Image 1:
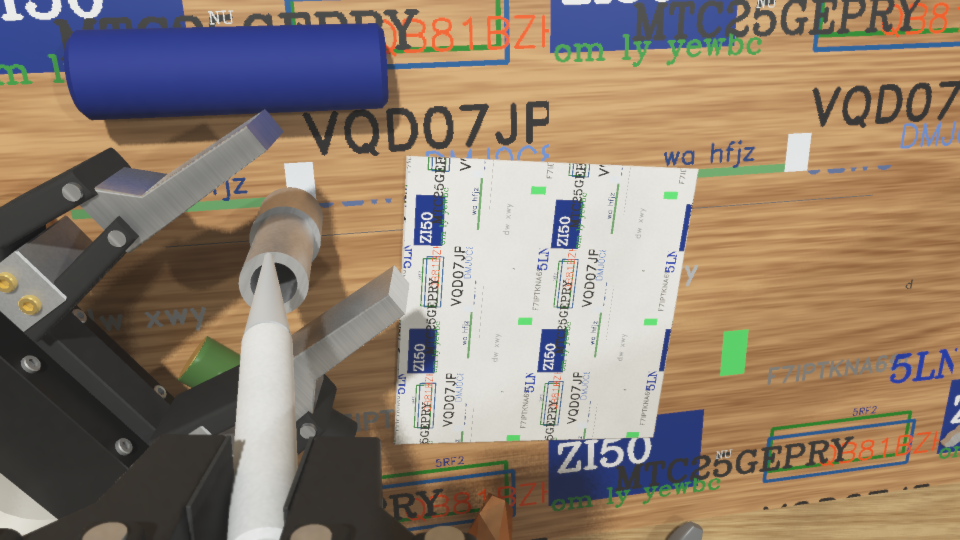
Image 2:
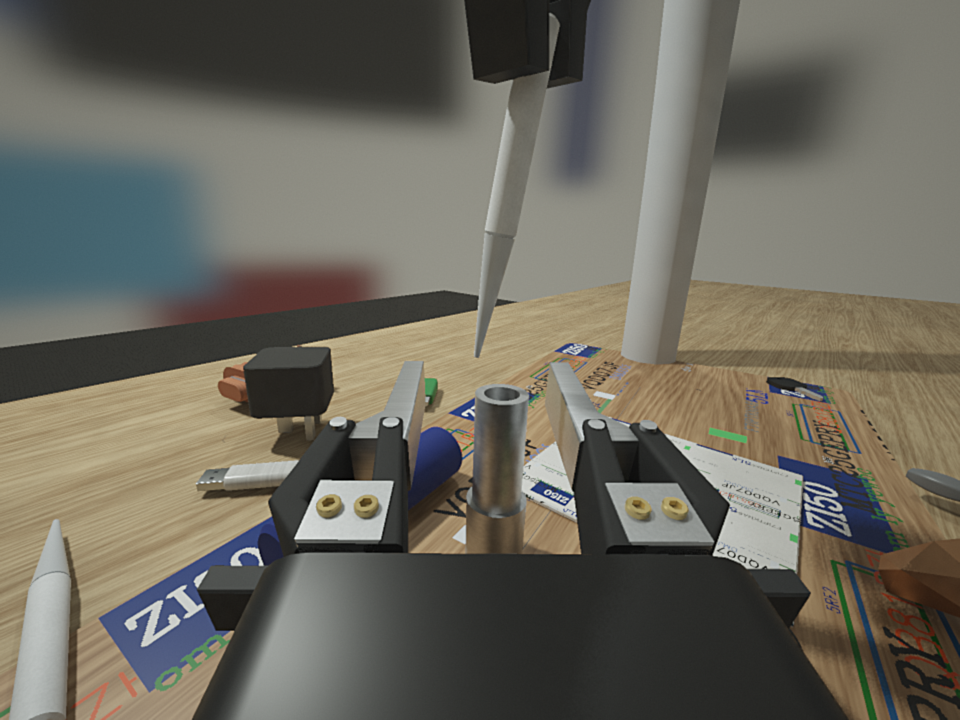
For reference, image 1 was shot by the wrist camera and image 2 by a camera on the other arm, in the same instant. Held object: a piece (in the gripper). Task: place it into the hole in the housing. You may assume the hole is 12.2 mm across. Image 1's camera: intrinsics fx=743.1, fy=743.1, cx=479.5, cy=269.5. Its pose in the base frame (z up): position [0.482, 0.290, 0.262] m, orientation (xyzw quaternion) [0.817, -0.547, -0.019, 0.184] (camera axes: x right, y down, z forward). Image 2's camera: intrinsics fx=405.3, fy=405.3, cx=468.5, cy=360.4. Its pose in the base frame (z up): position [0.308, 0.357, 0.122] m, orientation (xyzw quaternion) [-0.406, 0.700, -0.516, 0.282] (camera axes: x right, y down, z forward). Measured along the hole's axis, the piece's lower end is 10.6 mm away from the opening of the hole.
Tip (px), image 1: x=268, y=256
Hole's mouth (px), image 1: x=273, y=284
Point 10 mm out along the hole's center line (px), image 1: x=270, y=297
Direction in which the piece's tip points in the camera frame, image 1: [-0.24, -0.44, 0.86]
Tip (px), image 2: x=476, y=356
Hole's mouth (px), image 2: x=501, y=393
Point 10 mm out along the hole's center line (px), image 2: x=503, y=365
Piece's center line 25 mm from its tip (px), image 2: x=490, y=285
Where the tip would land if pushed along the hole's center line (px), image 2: x=475, y=385
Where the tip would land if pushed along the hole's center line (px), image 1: x=272, y=244
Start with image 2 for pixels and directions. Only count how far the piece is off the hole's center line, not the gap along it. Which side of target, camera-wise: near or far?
Far.
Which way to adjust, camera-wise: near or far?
Near.
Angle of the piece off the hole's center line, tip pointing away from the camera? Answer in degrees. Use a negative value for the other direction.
0.6
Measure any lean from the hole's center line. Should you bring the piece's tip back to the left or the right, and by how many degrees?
The right, 8.8°
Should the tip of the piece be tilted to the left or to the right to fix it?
The tip should be tilted to the right.
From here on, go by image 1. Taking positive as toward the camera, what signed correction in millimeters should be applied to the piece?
-10.7 mm
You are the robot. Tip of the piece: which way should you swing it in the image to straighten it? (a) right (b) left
a
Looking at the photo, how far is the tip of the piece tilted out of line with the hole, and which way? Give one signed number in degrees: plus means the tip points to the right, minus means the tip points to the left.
-6.4°
